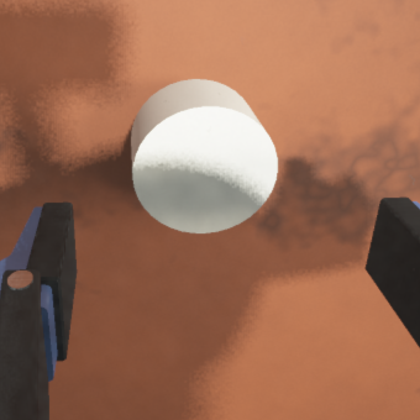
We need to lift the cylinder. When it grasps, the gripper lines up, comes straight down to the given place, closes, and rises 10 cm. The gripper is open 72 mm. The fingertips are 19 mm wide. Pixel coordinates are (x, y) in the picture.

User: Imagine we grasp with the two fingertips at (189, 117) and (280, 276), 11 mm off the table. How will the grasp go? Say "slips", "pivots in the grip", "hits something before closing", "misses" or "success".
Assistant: hits something before closing
